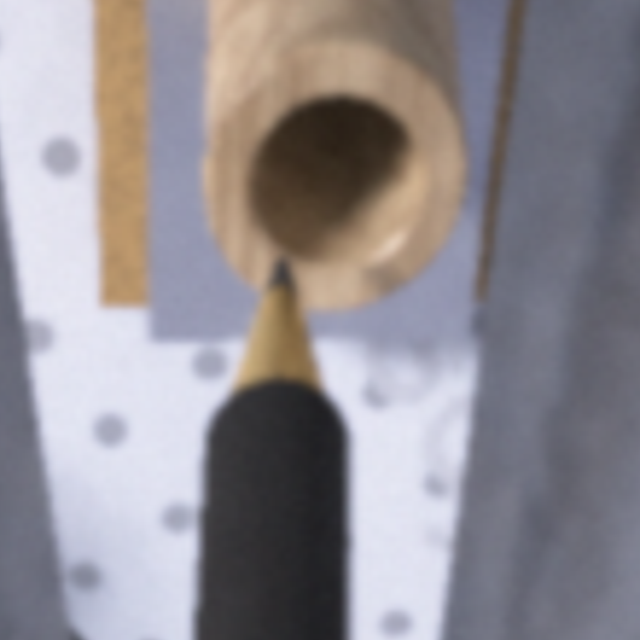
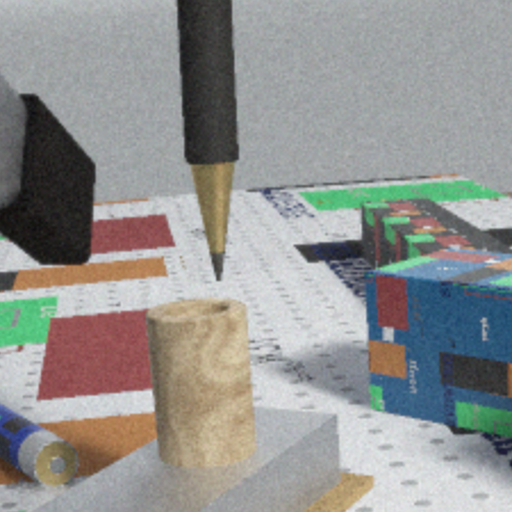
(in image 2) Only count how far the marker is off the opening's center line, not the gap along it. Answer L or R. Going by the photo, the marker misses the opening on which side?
R

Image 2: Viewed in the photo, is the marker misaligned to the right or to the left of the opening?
Right

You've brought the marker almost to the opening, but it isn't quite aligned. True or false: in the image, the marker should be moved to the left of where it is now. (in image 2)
True
